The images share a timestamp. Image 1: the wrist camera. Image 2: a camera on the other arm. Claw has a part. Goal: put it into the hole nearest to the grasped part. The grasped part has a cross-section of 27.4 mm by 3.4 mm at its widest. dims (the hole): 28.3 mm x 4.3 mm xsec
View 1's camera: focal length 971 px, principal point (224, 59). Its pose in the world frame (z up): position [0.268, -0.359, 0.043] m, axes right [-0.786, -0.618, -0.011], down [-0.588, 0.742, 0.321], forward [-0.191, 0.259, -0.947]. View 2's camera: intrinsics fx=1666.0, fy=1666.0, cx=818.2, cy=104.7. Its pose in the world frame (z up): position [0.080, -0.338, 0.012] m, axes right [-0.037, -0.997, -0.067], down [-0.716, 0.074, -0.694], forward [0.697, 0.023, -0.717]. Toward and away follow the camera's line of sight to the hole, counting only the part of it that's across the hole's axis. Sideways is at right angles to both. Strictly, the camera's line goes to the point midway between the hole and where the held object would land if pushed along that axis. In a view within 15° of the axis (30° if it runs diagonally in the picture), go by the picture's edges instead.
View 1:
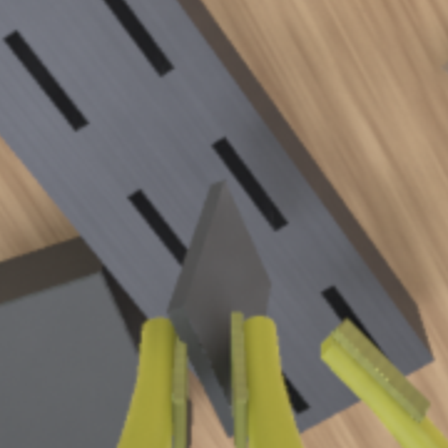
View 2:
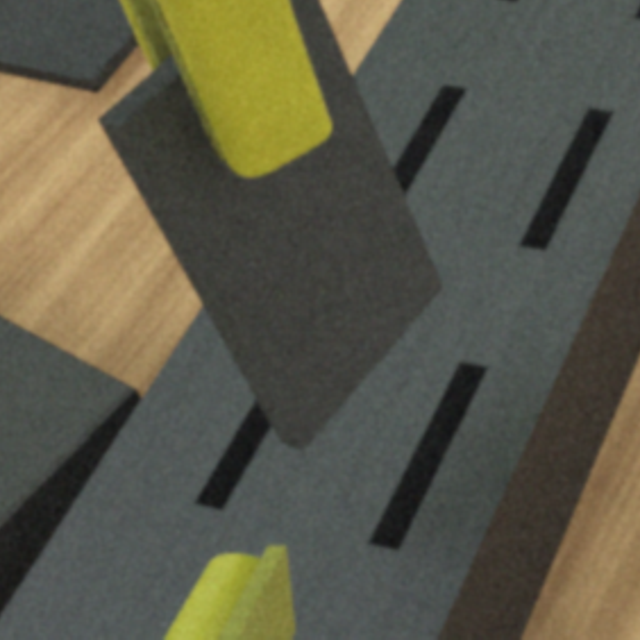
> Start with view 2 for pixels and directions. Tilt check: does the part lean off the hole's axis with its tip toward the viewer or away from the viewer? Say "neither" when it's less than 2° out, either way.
Toward
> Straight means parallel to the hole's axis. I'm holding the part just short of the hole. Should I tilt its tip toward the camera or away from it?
Away from the camera.
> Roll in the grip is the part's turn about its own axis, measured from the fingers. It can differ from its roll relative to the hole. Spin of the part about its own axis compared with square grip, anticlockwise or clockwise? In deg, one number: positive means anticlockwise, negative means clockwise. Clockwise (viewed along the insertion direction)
23
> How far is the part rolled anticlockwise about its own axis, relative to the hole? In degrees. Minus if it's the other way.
-11
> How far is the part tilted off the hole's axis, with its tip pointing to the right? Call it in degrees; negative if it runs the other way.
1
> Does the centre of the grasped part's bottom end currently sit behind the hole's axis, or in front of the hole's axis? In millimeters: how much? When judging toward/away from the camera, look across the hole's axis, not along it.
1.6 mm behind
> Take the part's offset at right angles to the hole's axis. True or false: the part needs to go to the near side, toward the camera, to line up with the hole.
True
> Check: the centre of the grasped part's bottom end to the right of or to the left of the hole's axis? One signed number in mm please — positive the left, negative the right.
2.8
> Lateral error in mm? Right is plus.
-2.8 mm
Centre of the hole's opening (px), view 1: (250, 184)
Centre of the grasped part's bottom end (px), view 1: (241, 233)
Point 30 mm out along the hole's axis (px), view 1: (252, 247)
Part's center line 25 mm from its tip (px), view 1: (226, 294)
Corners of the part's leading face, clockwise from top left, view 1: (211, 183), (224, 179), (271, 282), (258, 286)
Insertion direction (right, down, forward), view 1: [0.01, -0.32, 0.95]
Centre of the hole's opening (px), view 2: (430, 451)
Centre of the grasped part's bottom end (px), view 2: (366, 363)
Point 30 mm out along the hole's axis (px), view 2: (370, 312)
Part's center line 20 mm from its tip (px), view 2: (309, 248)
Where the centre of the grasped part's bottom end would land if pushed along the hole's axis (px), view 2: (406, 452)
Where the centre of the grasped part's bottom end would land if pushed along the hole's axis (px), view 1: (241, 193)
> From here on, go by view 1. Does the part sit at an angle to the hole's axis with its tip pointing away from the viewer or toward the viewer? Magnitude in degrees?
0°
